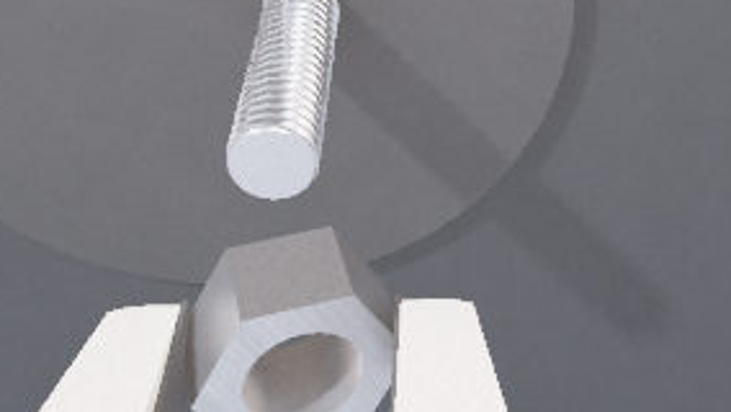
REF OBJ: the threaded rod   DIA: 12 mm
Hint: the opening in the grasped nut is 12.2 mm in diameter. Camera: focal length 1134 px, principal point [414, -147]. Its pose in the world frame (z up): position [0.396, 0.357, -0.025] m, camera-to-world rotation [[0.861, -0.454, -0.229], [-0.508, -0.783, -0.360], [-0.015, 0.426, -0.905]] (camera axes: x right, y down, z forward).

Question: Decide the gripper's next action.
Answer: Swing the grasped nut's tail end 17° left and 4° away from the camera, pivoting on its leading end. Move the grasped nut 0.0042 m left and 0.0010 m away from the camera. Then push it straight on.
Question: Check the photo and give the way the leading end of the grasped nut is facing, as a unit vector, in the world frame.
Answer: [-0.27, 0.14, -0.95]
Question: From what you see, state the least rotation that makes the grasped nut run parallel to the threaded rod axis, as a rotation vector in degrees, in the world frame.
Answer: [-8, -16, 0]
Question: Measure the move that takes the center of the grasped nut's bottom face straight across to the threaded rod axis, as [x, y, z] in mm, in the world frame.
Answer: [-3.8, 2.0, 0.0]
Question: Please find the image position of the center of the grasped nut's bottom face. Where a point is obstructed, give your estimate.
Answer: [284, 304]
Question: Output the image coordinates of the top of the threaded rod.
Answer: [271, 165]
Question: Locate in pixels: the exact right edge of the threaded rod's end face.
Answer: [316, 172]
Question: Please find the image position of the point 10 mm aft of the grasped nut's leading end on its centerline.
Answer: [302, 378]
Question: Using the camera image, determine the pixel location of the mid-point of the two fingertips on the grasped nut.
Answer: [294, 324]
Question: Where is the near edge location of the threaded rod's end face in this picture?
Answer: [277, 129]
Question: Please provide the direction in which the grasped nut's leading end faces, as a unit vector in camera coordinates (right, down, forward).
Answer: [-0.29, -0.39, 0.87]
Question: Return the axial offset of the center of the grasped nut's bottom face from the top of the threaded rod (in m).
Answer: 0.0223
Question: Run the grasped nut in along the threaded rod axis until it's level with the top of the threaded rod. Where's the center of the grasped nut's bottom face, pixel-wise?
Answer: [305, 164]
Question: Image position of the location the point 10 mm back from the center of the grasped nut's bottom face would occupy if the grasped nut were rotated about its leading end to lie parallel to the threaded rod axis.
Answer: [272, 383]
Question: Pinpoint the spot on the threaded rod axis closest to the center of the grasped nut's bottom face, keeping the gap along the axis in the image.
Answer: [244, 305]
